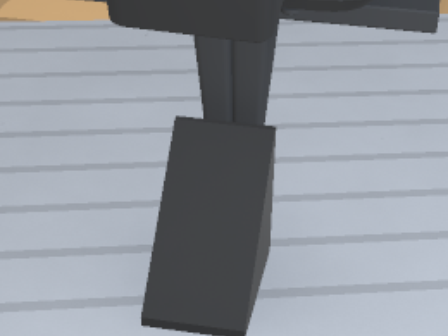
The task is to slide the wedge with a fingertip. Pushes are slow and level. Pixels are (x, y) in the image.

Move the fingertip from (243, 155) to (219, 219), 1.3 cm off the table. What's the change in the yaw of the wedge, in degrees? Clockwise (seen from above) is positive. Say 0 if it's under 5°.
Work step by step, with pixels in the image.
In the image, it goes mostly down.
The center of mass is at (214, 231). Projected to the push's height, it's at (214, 237).
The push's line passes through the center of mass.
Pushing down, through the center of mass, slides it with almost no turn.
Answer: 0
